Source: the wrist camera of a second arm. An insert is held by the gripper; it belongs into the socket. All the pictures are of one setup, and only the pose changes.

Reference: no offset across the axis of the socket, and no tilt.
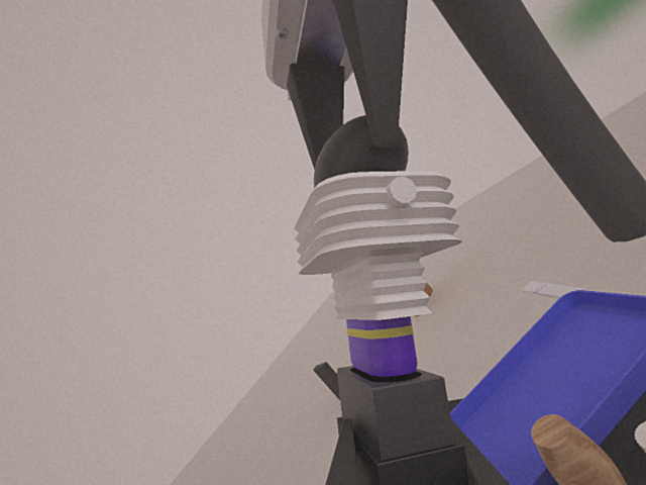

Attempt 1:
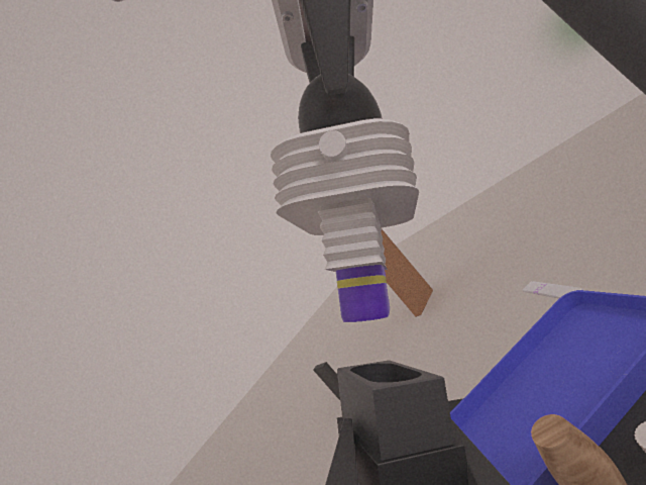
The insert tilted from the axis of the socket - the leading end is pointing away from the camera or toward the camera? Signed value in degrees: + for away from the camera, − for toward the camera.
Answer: 2
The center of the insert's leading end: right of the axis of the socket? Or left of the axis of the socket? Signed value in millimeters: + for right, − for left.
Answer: -2.3
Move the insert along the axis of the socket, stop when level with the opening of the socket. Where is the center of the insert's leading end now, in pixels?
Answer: (374, 371)
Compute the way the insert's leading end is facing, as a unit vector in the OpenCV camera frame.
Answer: [0.12, 0.98, -0.16]

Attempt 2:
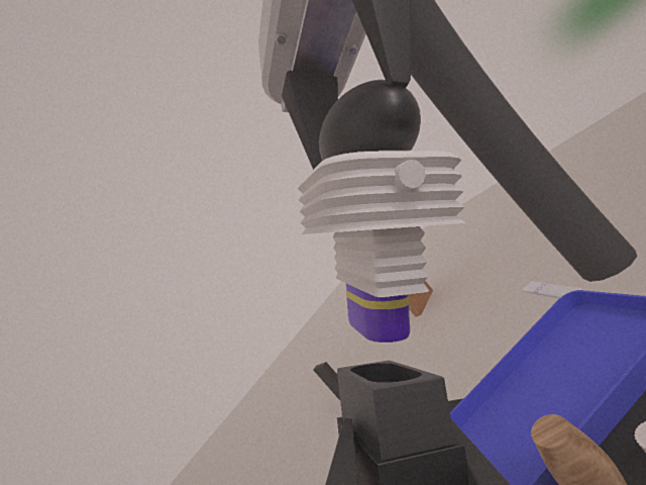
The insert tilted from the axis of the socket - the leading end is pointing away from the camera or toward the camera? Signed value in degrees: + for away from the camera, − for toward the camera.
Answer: 12
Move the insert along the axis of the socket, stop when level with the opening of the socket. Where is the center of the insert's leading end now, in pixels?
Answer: (382, 367)
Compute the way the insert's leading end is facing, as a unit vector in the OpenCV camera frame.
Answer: [0.07, 1.00, 0.02]

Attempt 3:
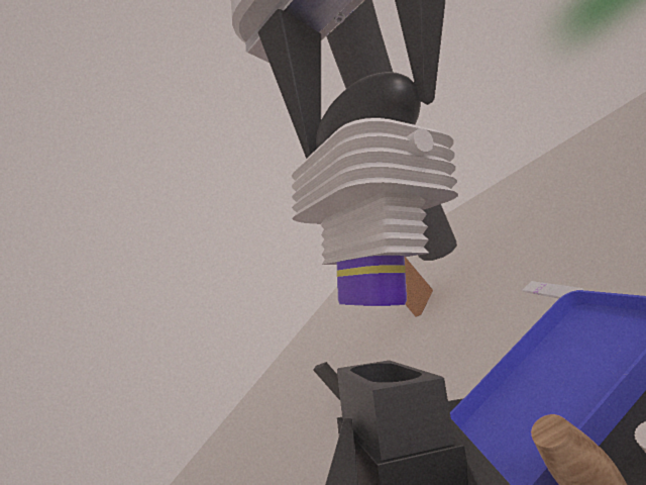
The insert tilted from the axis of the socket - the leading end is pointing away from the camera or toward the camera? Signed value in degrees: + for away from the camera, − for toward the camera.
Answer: 2
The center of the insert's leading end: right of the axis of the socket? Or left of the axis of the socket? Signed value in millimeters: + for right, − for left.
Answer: -1.2
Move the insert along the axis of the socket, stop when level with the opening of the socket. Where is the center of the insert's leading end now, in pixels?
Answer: (378, 367)
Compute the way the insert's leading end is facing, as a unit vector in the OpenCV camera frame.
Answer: [0.03, 0.99, -0.14]

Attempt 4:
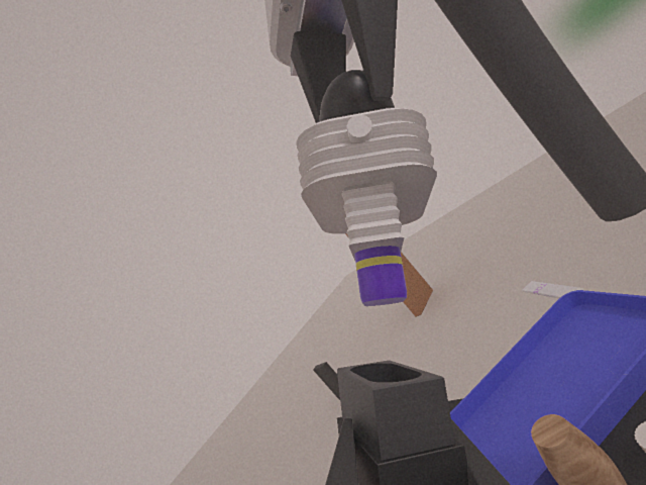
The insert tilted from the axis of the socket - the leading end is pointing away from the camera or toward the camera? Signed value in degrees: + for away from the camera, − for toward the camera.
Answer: -4
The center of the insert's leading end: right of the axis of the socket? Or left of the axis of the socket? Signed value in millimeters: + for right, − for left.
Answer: 3.2
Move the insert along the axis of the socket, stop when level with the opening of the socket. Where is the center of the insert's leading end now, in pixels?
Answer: (393, 368)
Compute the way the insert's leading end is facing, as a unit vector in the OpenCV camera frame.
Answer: [0.11, 0.96, -0.26]

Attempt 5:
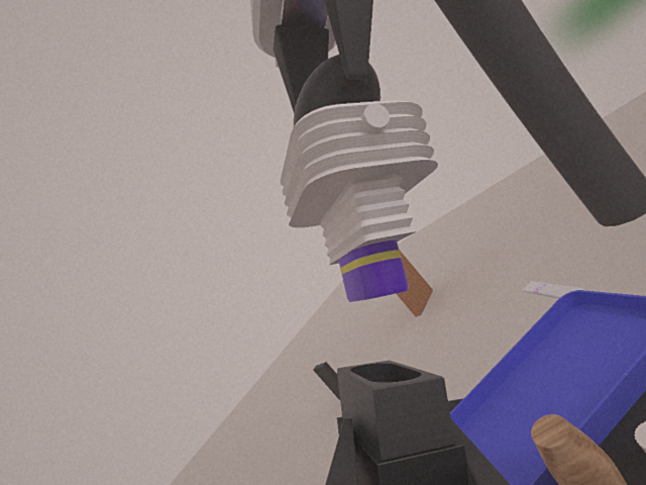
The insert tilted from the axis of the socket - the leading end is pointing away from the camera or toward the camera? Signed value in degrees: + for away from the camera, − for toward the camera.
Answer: 2
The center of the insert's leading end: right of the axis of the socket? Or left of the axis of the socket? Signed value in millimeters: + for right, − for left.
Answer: 1.1
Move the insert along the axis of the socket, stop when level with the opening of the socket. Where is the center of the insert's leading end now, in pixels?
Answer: (386, 369)
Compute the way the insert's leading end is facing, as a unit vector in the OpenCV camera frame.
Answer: [0.22, 0.96, -0.16]

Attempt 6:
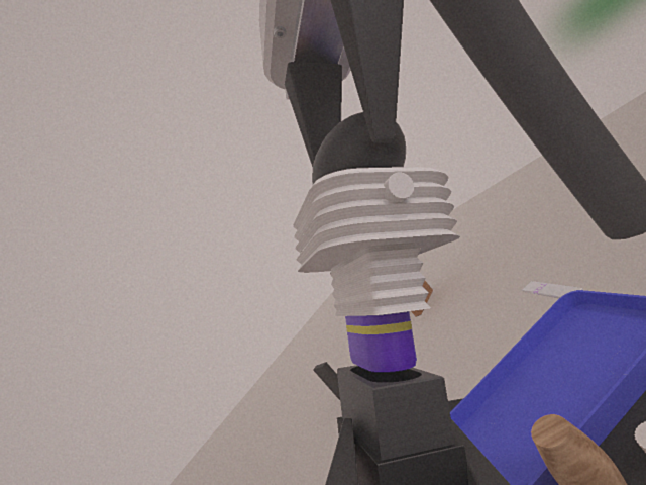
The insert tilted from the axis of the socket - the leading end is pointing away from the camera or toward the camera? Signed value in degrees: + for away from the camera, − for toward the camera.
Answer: 0
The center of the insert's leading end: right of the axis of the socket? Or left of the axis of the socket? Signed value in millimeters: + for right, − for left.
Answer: 0.0
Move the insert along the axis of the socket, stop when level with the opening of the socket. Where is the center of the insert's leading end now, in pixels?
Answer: (382, 371)
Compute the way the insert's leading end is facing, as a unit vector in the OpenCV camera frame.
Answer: [0.12, 0.97, -0.19]

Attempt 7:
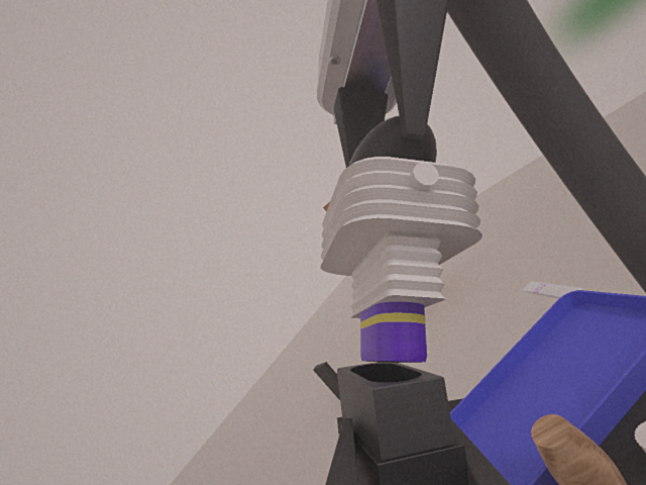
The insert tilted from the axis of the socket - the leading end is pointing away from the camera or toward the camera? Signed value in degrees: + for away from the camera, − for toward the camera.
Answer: -10
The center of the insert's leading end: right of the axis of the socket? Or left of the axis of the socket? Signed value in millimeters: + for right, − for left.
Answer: 2.8
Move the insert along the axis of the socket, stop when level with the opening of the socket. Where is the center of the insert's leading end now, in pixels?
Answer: (392, 372)
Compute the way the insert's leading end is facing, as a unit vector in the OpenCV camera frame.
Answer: [-0.04, 0.94, -0.34]
